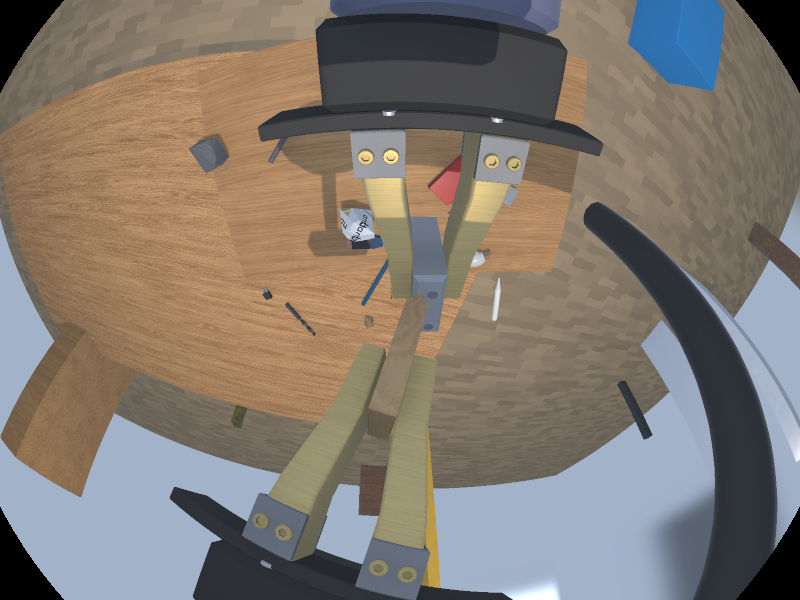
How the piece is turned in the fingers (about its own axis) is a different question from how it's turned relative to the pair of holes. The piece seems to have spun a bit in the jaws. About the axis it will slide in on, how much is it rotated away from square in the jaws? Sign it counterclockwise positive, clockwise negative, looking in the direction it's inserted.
-7°
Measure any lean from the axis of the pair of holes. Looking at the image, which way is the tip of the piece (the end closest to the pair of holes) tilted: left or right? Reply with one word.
right
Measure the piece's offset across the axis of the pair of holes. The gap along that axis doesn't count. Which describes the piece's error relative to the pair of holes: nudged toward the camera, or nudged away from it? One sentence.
It's nudged toward the camera.
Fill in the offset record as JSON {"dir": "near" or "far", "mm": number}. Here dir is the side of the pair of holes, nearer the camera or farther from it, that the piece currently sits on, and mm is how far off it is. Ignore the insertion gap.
{"dir": "near", "mm": 5.4}
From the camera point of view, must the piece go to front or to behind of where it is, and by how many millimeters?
To behind, 5.4 mm
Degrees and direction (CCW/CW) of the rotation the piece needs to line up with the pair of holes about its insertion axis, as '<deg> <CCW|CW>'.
7 CCW
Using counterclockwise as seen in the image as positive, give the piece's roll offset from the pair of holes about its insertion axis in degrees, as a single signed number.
-7
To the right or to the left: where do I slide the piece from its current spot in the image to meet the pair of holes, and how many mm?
To the right, 7.3 mm
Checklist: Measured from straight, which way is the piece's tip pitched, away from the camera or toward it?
The tip is pitched 2° away from the camera.
